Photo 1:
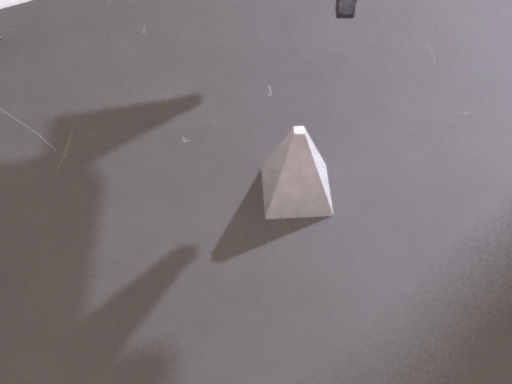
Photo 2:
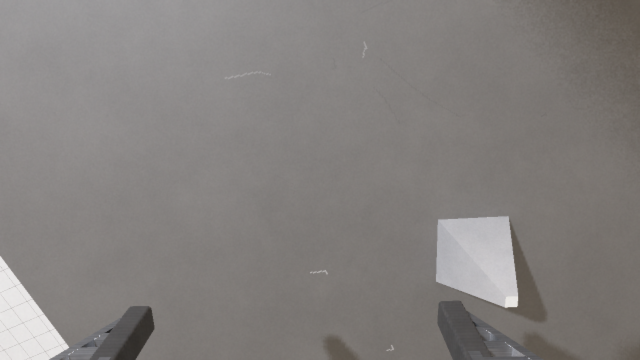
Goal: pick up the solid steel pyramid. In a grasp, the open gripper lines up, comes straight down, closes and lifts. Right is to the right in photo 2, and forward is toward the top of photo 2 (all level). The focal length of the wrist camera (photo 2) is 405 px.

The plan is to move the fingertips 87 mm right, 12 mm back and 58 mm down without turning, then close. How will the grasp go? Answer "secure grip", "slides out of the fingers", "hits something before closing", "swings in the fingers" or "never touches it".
secure grip

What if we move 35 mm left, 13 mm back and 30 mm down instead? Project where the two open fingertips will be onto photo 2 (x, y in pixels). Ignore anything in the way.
(98, 299) and (323, 295)

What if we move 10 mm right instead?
(185, 317) and (470, 312)

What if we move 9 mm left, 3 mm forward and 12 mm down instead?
(139, 286) and (401, 281)

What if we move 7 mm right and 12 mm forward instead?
(172, 284) and (464, 279)
